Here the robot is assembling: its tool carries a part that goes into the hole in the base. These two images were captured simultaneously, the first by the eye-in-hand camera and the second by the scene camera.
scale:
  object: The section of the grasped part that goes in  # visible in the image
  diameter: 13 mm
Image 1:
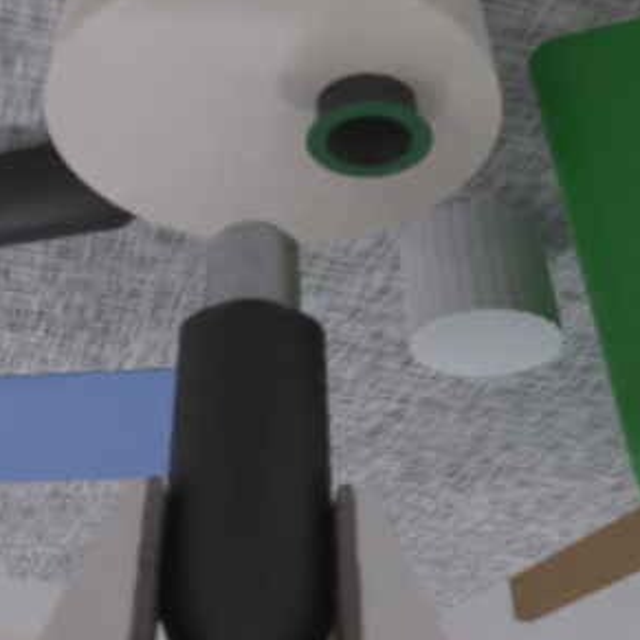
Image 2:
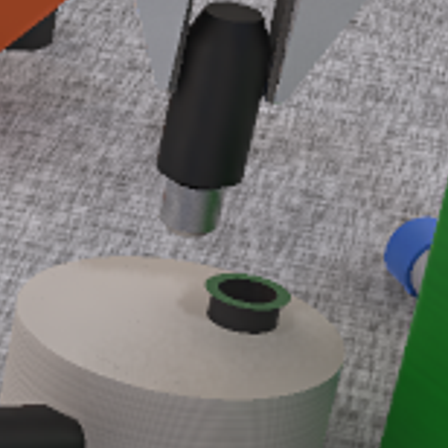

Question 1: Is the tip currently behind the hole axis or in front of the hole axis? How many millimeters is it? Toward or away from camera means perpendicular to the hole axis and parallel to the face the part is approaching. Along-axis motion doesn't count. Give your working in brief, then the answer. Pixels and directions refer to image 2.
Image 2: tip at (186, 229), hole at (247, 291)
Image 1: tip at (254, 237), hole at (368, 141)
Let g be the gap along the axis, d the offset away from image 2's camera, and s the offset to the right in image 2
s ≈ -16.0 mm
In image 2 it looks 11.0 mm out along the axis: 0.92 g + 0.39 d + 0.01 s = 11.0
In image 1 it looks 12.4 mm out along the axis: 0.82 g - 0.54 d + 0.2 s = 12.4
Solving: g = 14.8 mm, d = -6.4 mm
Final answer: 6.4 mm in front
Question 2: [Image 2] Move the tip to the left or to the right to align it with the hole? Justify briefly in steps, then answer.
Tip at (186, 229), hole at (247, 291)
Gap along the axis ≈ 14.7 mm
Pushed straight in, it lands at (174, 289)
Its miss has a component of 72.4 px to the left
Scale that way ≈ 4.53 px/mm
Offset = 72.4 / 4.53 = 16.0 mm
Final answer: right
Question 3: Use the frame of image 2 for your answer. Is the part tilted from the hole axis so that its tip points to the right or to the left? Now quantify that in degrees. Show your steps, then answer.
Tip at (186, 229)
50 mm back along its center line: (233, 14)
If it were straight, that would be at (231, 13)
The difference has a component of 2.4 px to the right
At about 4.79 px/mm, that's 2.4 / 4.79 = 0.5 mm
Its back end leans asin(0.5 / 50) = 1° that way, so its tip points to the left
Final answer: 1° left
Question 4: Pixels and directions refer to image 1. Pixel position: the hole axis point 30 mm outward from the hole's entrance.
(385, 339)
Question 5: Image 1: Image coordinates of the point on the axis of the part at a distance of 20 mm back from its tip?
(251, 383)
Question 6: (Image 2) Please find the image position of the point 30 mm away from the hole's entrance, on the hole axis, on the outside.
(275, 167)
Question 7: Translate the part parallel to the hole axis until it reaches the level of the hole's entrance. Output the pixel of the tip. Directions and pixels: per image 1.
(256, 149)
